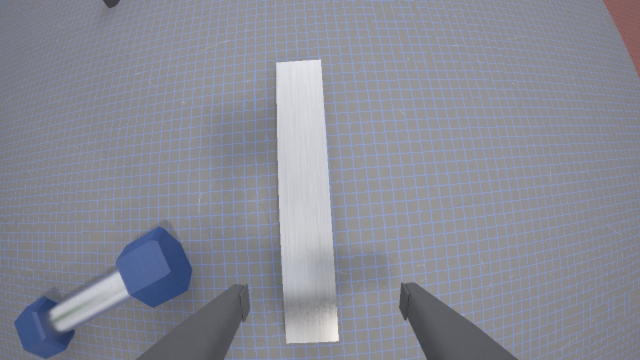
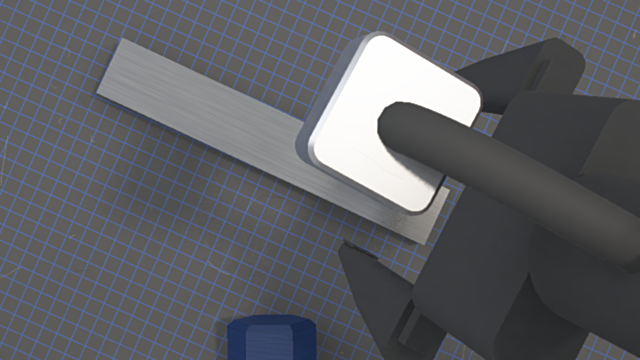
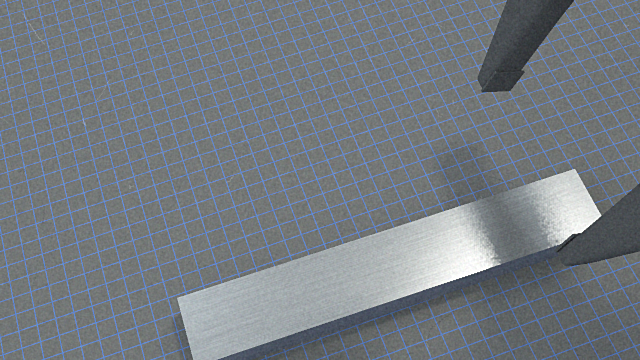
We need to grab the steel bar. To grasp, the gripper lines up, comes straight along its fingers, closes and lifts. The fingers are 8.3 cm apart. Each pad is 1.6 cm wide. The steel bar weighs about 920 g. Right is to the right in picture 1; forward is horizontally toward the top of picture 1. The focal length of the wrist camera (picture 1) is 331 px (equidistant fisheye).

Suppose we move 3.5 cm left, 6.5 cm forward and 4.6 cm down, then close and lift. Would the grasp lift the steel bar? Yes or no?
Yes
